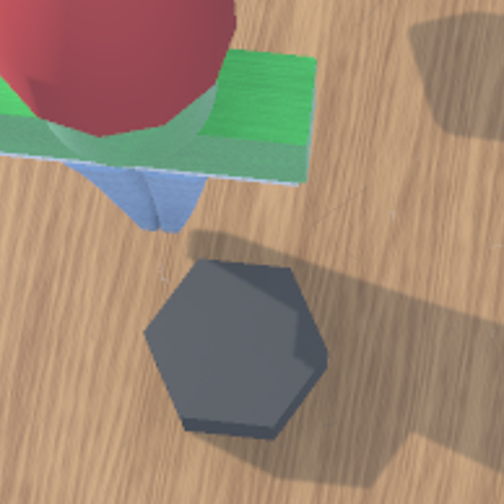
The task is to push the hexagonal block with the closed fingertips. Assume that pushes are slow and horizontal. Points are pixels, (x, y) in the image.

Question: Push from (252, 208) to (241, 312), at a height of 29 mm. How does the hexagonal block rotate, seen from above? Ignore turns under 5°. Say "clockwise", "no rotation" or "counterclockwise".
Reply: no rotation
